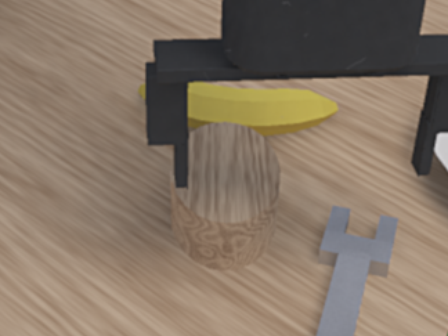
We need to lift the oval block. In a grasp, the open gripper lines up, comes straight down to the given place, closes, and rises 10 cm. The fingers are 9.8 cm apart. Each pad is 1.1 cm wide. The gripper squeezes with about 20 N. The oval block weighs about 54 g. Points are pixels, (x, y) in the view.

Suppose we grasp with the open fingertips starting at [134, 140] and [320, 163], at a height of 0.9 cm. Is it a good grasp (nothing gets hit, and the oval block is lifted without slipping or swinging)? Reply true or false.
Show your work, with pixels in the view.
Way in: clear.
The fingers overlap it by 1.9 cm from their tips.
They meet a corner or a slope.
That's too steep for friction to hold.
Answer: false
